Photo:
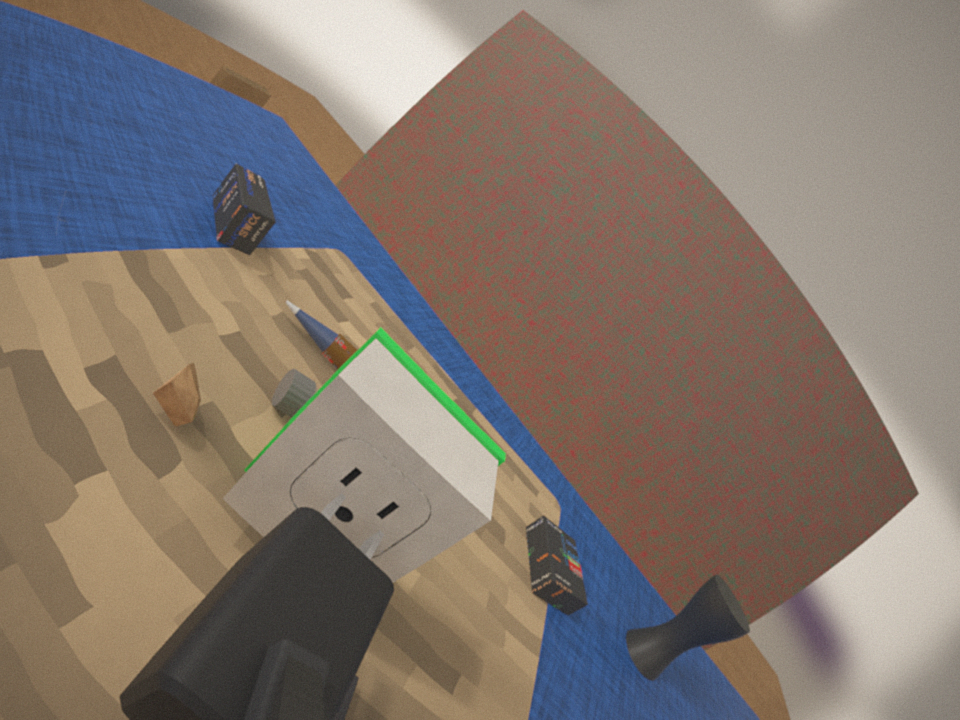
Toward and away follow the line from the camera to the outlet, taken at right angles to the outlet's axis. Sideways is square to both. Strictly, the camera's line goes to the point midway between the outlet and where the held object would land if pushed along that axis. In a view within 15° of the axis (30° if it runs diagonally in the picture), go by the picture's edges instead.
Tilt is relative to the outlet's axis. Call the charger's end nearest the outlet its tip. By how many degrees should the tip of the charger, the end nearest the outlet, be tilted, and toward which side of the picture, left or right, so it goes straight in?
5° to the left
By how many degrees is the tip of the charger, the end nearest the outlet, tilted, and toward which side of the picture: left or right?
5° to the right
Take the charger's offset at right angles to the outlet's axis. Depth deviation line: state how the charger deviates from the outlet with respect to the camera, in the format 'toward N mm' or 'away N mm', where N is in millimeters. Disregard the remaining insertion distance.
away 2 mm
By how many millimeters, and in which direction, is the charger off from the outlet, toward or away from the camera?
2 mm away from the camera
